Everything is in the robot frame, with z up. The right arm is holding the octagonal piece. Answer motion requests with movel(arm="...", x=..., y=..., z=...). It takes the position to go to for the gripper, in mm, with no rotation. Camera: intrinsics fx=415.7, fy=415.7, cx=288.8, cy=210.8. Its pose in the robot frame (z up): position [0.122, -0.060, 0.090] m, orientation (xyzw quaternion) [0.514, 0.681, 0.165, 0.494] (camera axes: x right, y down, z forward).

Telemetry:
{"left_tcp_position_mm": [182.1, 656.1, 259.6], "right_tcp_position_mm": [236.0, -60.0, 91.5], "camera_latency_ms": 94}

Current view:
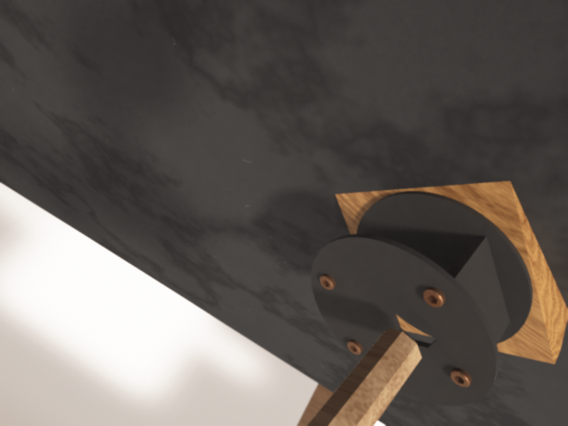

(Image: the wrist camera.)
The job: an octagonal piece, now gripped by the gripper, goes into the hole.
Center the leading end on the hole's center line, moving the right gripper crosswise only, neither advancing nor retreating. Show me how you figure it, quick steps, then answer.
Now at [236.0, -60.0, 91.5]
Move by [0.0, -0.1, 0.0]
x: 236.0 + 0.0 = 236.0
y: -60.0 - 0.1 = -60.1
z: 91.5 + 0.0 = 91.5
=> movel(arm="right", x=236.0, y=-60.1, z=91.5)
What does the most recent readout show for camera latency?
94 ms
